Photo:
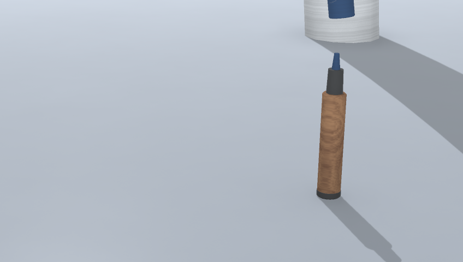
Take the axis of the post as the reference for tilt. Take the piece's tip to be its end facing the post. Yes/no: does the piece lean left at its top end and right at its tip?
yes

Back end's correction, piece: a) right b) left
a

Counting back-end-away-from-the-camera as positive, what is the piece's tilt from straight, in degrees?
4 degrees

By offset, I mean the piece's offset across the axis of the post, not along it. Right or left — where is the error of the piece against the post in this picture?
Right
